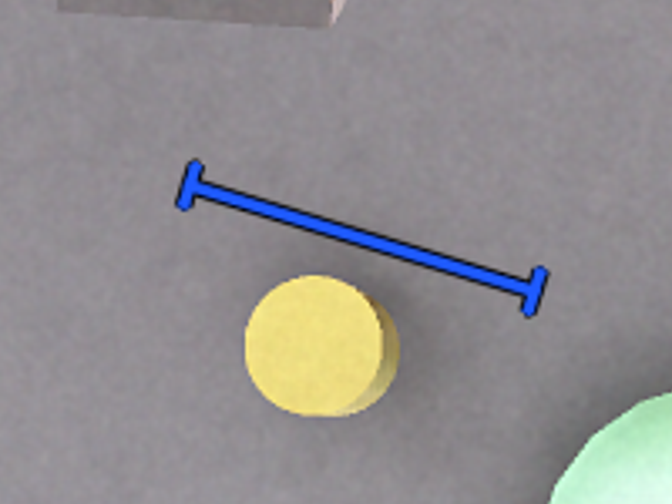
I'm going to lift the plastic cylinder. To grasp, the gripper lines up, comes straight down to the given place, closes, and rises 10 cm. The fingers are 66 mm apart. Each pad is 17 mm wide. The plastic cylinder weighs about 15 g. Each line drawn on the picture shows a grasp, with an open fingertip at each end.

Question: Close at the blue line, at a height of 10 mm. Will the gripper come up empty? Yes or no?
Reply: Yes
